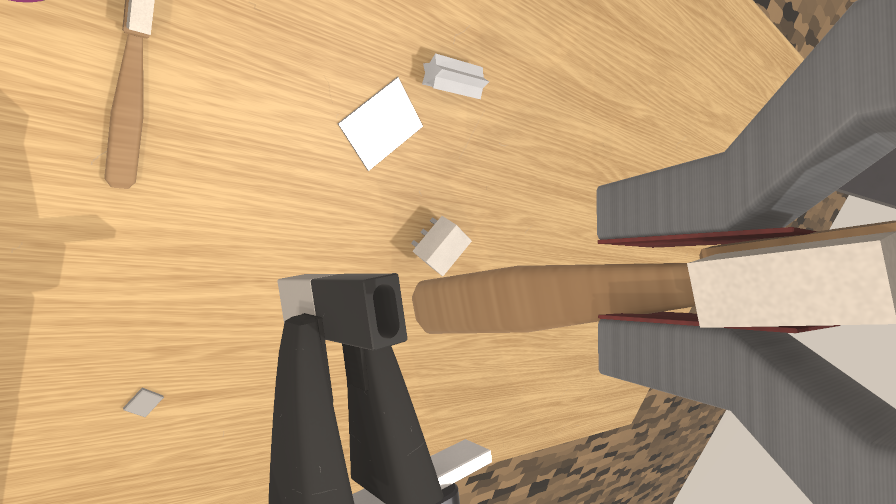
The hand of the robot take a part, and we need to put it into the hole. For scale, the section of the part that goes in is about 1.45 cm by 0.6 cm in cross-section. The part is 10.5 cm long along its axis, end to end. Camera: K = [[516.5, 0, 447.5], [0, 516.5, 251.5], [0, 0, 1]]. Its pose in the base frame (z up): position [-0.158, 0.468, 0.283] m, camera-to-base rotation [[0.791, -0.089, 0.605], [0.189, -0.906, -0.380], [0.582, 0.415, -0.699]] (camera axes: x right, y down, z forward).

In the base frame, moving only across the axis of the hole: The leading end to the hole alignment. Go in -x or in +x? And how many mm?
3.6 mm -x

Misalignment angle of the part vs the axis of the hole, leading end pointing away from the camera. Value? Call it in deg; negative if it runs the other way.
0.9

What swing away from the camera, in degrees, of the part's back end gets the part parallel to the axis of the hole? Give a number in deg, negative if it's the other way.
0.9

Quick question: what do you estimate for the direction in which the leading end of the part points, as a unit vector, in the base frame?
[-0.02, -0.53, -0.85]

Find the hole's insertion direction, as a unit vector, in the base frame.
[-0.02, -0.45, -0.89]

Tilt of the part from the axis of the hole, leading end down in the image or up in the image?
down

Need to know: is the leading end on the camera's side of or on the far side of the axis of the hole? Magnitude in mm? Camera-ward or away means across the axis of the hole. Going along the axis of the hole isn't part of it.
3.3 mm to the far side

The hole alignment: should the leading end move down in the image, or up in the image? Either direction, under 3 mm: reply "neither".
neither

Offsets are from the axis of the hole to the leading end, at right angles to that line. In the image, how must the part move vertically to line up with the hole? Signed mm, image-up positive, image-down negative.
-1.8 mm

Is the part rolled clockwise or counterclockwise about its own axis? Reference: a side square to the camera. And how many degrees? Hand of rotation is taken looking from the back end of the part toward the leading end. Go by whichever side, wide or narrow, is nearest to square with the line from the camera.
7.8° counterclockwise

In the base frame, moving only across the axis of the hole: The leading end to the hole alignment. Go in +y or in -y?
-y

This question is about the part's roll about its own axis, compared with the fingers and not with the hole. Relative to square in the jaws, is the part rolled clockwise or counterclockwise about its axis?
counterclockwise
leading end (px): [419, 307]
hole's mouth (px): [386, 311]
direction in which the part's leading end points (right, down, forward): [-0.61, 0.13, 0.78]
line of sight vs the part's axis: 34.7°
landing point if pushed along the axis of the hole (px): [396, 305]
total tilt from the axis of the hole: 5.4°
